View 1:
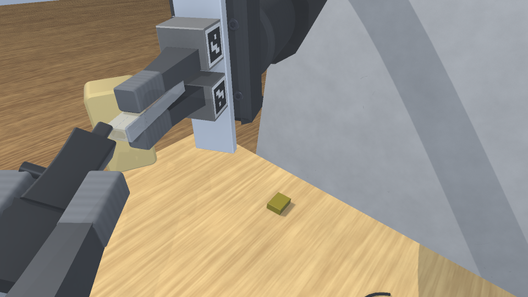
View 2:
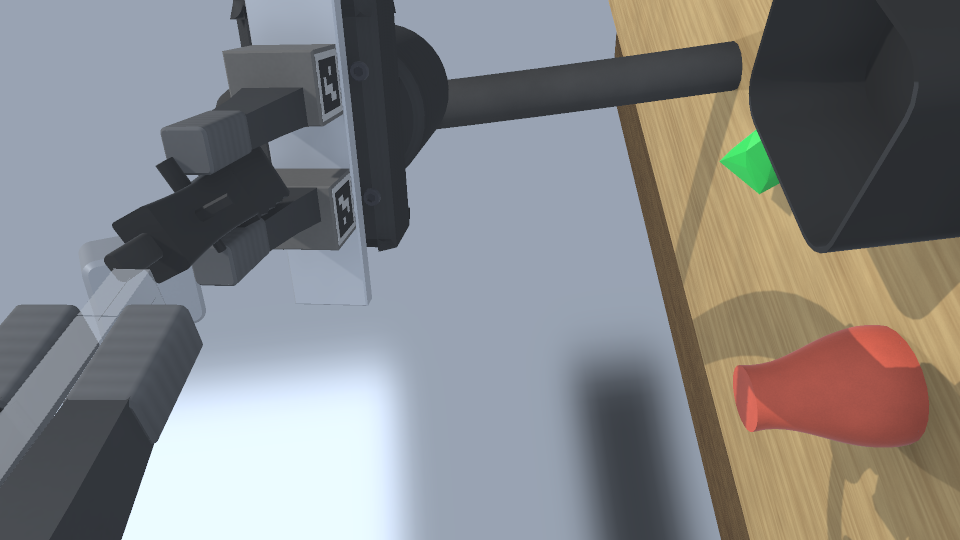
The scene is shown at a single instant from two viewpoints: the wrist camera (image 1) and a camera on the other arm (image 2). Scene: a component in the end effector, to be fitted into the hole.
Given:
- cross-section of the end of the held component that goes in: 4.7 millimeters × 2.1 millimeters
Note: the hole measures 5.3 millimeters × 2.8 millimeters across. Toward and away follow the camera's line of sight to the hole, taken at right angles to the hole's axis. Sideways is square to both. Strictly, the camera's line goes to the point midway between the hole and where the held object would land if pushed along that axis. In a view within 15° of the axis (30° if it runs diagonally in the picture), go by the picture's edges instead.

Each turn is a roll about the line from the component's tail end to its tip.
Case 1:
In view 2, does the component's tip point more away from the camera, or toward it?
toward

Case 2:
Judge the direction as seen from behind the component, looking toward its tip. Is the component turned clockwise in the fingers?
yes

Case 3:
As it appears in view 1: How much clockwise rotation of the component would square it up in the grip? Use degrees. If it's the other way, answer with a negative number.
-26
